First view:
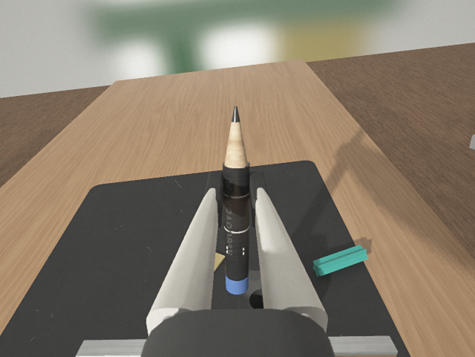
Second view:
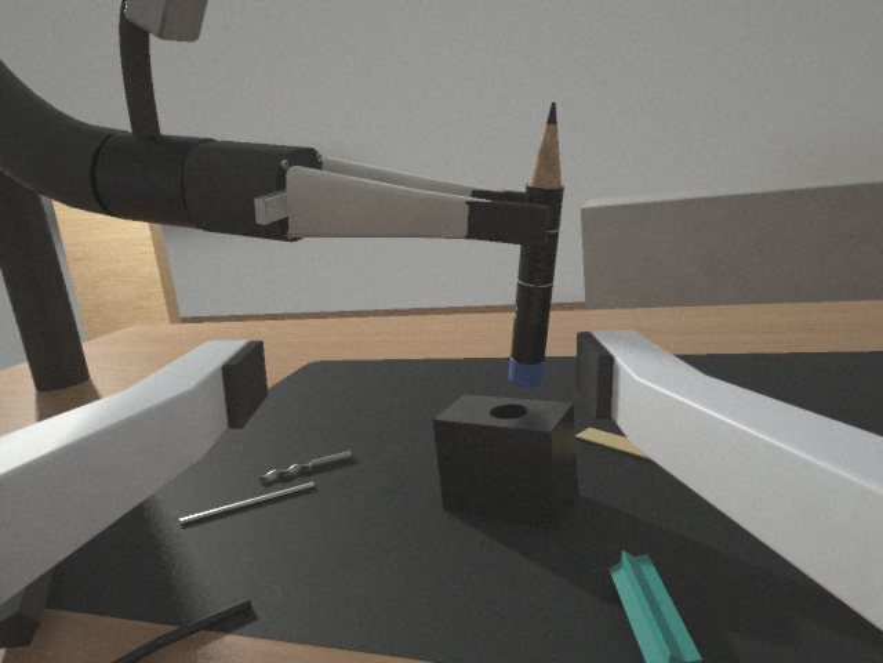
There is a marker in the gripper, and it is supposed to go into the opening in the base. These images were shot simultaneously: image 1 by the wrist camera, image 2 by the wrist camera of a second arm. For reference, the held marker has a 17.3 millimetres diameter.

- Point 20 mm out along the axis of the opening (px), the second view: (505, 373)
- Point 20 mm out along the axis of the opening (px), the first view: (260, 283)
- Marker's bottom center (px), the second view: (525, 380)
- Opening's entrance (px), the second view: (508, 411)
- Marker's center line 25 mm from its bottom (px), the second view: (529, 336)
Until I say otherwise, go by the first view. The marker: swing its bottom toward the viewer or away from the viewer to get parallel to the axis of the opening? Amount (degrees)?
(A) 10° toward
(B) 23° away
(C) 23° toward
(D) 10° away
D
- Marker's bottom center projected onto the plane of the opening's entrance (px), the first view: (238, 295)
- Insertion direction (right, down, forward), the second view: [0.11, 0.97, 0.24]
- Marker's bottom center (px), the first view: (237, 287)
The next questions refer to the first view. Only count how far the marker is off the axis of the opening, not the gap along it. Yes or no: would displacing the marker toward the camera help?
Yes
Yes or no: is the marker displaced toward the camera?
No
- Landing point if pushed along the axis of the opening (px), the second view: (526, 398)
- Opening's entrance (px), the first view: (261, 299)
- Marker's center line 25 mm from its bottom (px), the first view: (237, 260)
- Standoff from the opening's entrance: 0.0099 m
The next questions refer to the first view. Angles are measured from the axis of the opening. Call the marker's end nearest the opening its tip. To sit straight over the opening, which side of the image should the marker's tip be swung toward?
Right
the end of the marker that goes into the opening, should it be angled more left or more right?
right
